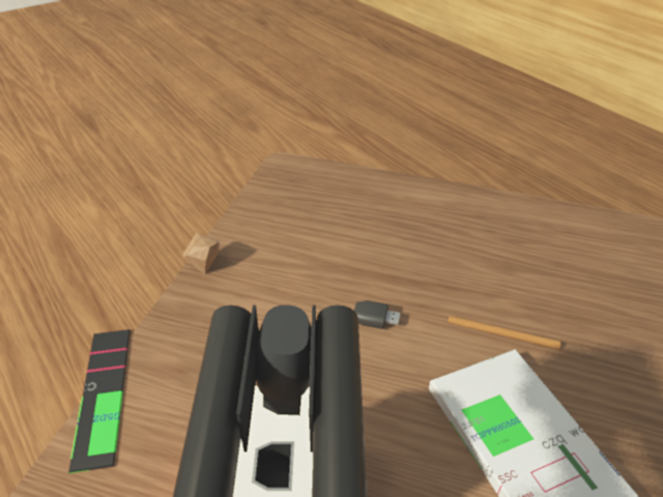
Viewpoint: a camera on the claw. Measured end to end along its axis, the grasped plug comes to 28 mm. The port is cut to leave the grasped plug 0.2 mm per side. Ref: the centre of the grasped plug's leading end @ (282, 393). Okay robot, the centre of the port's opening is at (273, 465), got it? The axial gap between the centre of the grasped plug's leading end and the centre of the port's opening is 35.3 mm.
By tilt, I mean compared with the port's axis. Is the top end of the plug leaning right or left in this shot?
Right.

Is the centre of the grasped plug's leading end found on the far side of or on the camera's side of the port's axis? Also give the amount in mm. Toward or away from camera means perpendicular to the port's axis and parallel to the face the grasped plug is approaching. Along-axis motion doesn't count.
far side, 2 mm

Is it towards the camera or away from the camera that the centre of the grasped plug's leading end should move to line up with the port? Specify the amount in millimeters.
towards, 2 mm

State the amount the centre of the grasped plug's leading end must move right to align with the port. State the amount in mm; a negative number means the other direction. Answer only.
-5
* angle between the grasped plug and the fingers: 89°
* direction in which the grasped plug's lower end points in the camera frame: [-0.08, 0.76, 0.65]
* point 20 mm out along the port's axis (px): (268, 431)
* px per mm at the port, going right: 3.1
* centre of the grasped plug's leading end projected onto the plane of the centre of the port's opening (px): (288, 457)
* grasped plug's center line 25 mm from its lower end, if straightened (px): (277, 335)
